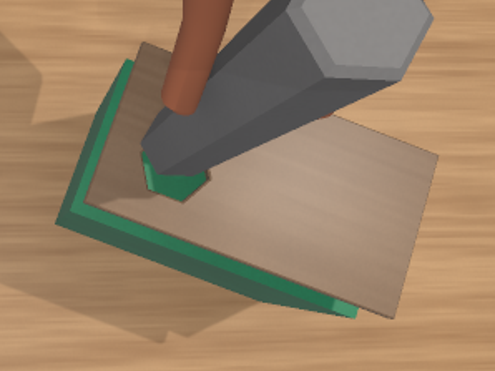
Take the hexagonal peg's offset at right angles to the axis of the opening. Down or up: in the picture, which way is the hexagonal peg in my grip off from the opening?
up
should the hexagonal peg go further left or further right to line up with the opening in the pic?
further right
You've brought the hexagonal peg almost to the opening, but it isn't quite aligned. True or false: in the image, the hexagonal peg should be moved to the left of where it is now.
False
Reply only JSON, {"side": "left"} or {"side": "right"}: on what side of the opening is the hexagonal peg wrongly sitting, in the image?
{"side": "left"}
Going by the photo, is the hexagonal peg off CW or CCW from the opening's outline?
It's off 19° CCW.
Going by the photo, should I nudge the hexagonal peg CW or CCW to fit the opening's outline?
Nudge it 19° CW.
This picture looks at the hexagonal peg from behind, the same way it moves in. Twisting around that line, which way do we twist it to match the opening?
Clockwise.
